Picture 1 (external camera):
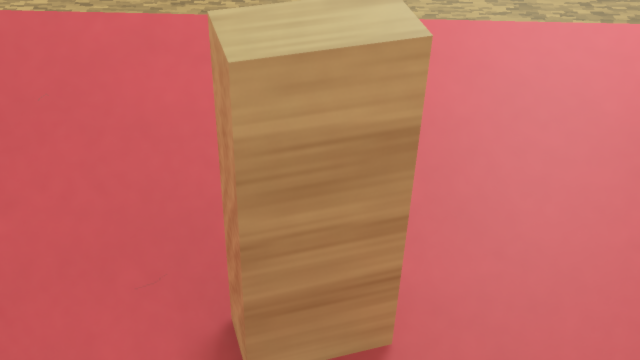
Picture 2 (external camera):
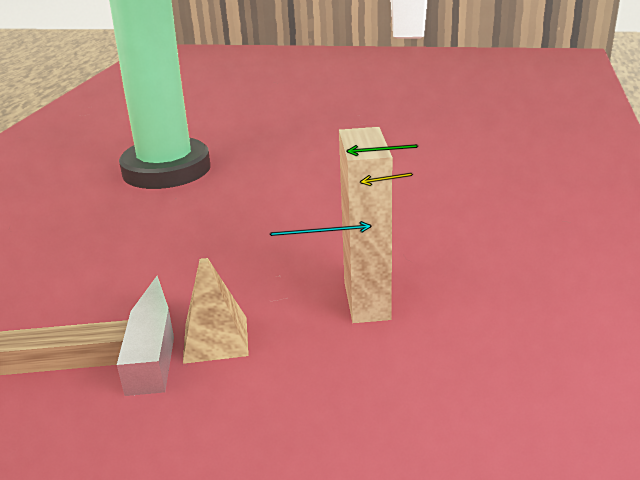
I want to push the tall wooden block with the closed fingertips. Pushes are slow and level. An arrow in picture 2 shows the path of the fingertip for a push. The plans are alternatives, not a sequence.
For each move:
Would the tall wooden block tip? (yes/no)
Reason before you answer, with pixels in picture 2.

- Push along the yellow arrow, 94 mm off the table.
Center of mass: [365, 226]
Path: [411, 174] to [361, 181]
The push is 94 mm up, and the edge of the base is 14 mm past the center of mass.
Tipping takes table friction over about 0.1, and most tables have more.
Answer: yes

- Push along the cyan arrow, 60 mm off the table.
Center of mass: [365, 226]
Path: [271, 234] to [369, 226]
The push is 60 mm up, and the edge of the base is 13 mm past the center of mass.
Tipping takes table friction over about 0.2, and most tables have more.
Answer: yes
